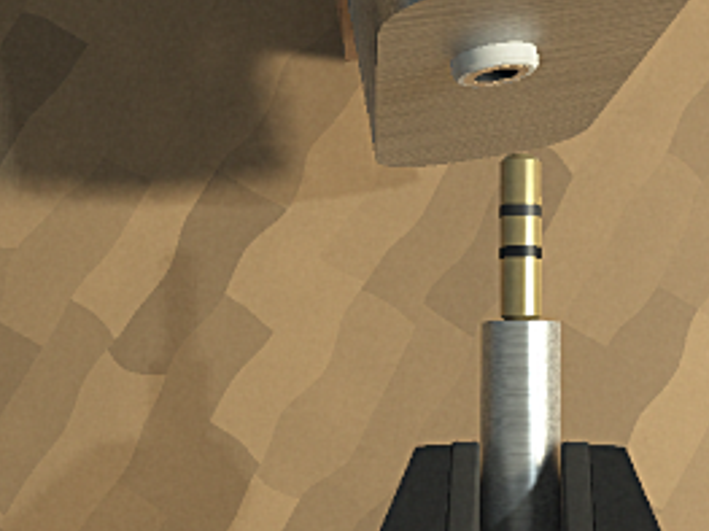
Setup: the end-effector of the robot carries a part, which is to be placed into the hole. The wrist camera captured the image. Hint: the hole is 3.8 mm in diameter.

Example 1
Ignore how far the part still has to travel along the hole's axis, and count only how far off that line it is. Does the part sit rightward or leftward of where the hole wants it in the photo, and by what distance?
Rightward, 0.8 mm
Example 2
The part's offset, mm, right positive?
0.8 mm
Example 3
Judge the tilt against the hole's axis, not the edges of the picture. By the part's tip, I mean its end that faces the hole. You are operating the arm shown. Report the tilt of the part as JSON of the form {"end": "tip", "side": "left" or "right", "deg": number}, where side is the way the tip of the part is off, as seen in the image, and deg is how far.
{"end": "tip", "side": "right", "deg": 10}
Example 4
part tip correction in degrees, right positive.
-10
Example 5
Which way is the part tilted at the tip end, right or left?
Right
